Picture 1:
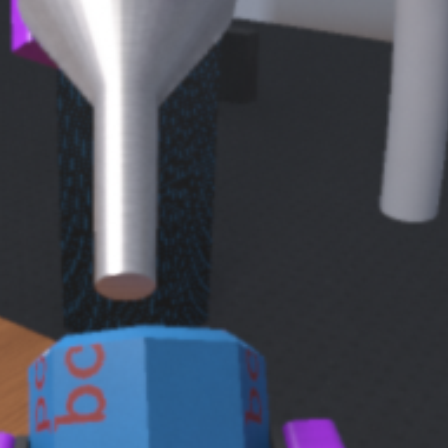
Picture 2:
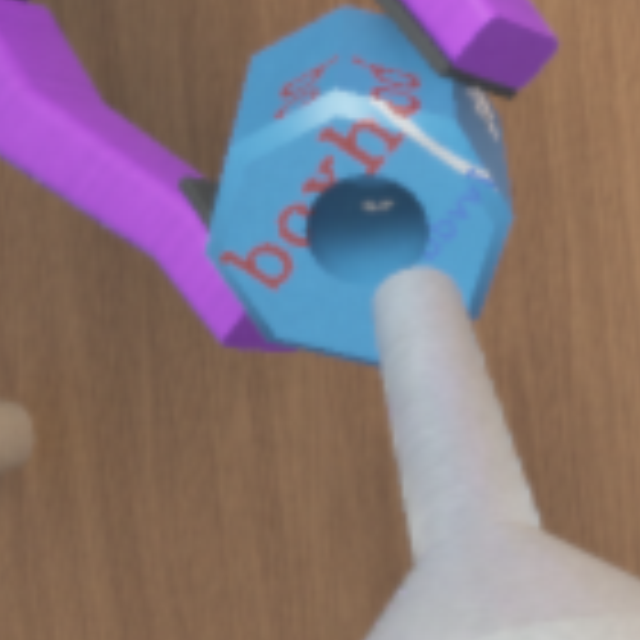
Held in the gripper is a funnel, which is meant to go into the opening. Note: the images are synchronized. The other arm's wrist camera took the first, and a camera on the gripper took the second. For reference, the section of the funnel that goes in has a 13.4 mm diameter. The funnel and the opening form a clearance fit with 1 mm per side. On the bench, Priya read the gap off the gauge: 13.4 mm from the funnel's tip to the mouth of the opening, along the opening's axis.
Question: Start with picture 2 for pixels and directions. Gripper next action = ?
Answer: Swing the funnel's tail end 9° to the left and 8° toward the viewer, pivoting on its tip. Move the funnel 6 mm to the left and 3 mm toward the viewer. Then push it straight in.

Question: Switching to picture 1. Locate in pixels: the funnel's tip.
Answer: [125, 286]

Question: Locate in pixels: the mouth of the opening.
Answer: [133, 350]

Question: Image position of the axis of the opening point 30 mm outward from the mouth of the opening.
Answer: [128, 186]

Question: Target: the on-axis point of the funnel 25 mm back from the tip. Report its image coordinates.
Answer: [125, 173]

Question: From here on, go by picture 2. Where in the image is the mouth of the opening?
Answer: [367, 231]

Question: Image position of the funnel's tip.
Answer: [416, 304]

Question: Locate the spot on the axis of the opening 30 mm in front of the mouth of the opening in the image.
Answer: [361, 353]

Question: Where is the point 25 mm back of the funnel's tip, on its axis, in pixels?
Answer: [452, 443]

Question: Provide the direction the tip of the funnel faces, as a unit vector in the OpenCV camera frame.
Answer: [-0.21, -0.58, 0.79]

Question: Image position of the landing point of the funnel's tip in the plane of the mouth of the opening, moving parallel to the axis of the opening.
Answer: [415, 253]

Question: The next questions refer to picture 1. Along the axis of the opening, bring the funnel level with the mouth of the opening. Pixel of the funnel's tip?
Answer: [127, 359]
